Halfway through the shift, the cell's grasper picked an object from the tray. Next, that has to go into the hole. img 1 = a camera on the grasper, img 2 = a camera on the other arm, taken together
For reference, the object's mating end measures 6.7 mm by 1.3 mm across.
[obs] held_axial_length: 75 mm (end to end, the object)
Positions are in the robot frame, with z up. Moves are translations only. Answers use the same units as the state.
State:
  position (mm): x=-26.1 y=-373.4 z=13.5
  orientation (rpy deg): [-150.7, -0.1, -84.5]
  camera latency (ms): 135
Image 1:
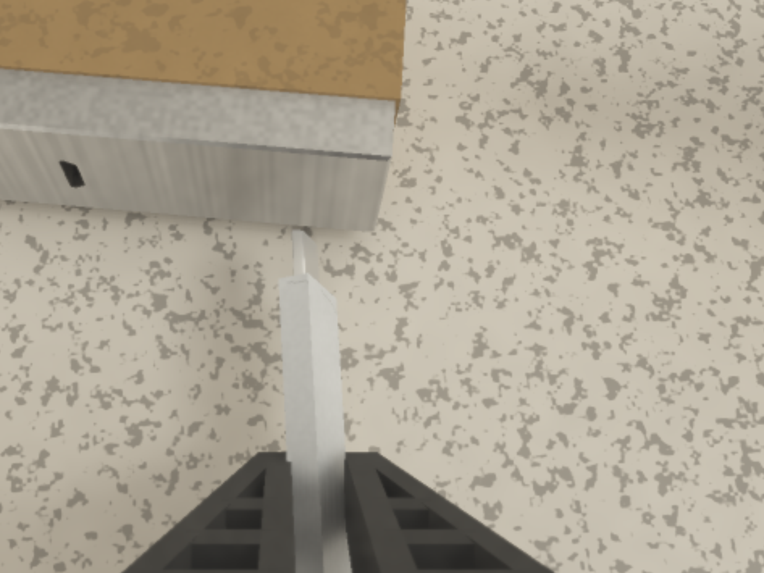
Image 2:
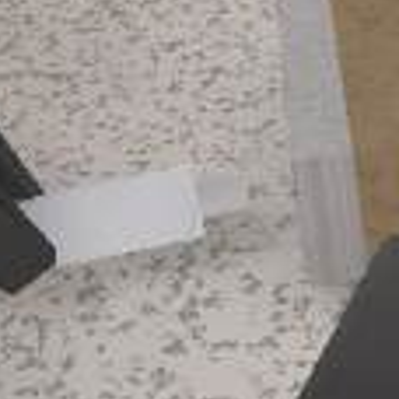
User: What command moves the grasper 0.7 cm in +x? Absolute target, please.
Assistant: x=-19.1 y=-373.4 z=13.5
